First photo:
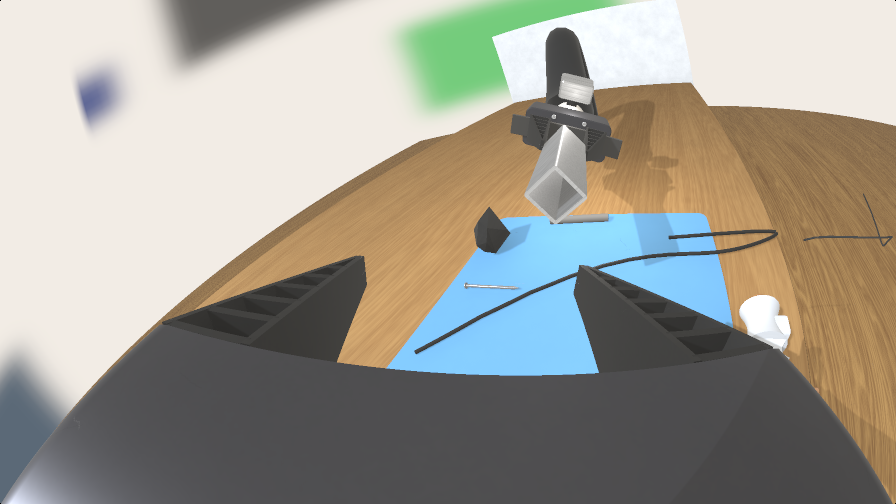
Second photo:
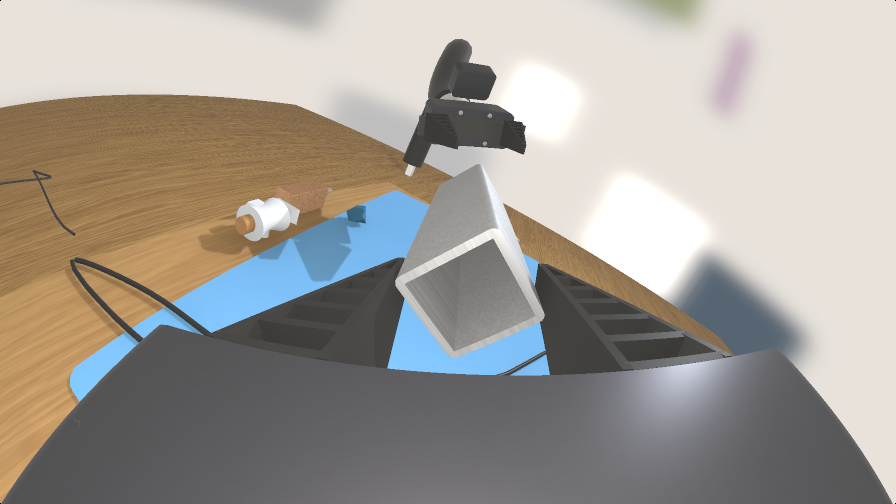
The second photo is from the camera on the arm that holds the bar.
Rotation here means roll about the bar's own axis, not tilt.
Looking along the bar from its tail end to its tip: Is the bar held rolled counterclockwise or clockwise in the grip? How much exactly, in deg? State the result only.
32 degrees counterclockwise
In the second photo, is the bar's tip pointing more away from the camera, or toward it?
away
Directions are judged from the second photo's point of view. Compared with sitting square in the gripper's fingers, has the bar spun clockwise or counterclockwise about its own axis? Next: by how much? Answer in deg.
32 degrees counterclockwise
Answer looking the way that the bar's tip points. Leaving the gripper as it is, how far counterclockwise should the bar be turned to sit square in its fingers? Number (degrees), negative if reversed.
-32
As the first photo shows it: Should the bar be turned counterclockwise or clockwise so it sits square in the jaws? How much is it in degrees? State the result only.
32 degrees counterclockwise
